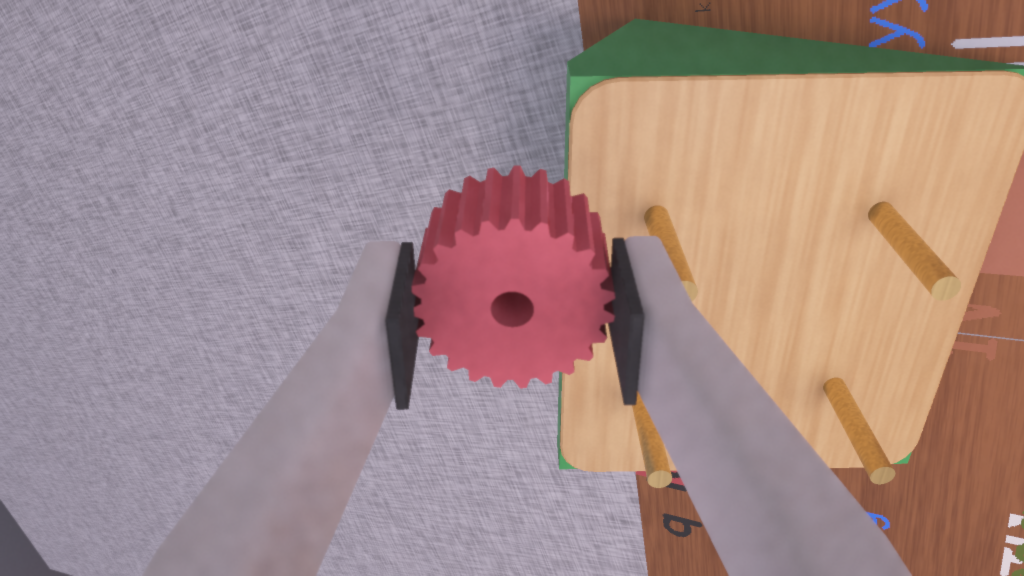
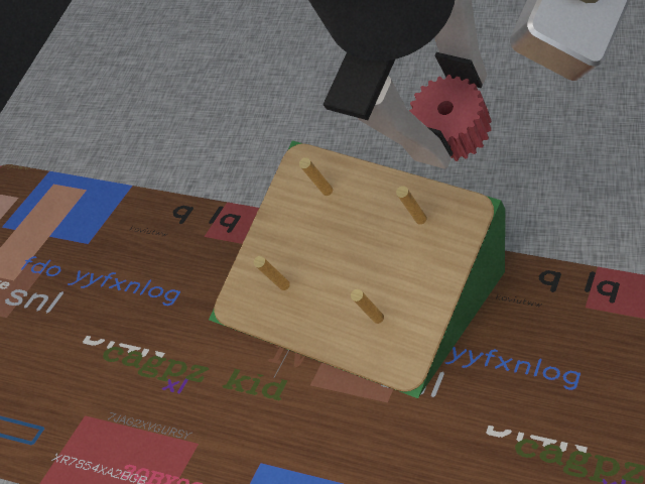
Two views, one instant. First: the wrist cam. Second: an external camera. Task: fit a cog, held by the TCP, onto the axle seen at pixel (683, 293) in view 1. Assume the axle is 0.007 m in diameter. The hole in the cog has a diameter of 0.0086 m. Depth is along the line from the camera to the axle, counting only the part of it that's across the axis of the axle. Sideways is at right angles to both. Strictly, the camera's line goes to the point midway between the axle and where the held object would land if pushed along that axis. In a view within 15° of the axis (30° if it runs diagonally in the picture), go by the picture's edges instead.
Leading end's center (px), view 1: [514, 249]
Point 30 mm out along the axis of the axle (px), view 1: [710, 371]
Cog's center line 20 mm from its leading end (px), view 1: [512, 299]
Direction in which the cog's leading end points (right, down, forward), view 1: [0.03, -0.55, 0.84]
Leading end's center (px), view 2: [455, 128]
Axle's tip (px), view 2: [402, 191]
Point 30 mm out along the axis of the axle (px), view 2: [386, 169]
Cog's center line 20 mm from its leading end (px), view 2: [446, 111]
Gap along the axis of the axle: 7.8 mm
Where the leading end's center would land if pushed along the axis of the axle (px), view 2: [458, 135]
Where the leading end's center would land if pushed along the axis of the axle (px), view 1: [514, 232]
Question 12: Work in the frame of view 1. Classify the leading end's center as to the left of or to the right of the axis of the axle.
Left
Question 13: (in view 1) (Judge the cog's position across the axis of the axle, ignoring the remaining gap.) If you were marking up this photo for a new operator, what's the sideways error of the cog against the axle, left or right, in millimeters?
Left, 35.9 mm
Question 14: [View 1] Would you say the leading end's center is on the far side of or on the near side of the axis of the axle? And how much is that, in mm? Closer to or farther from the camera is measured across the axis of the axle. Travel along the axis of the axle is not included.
Near side, 26.0 mm
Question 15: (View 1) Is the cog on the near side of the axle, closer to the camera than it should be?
Yes
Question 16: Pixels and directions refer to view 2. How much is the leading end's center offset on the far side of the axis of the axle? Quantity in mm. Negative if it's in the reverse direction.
12.1
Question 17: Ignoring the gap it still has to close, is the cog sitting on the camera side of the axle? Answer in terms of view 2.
No
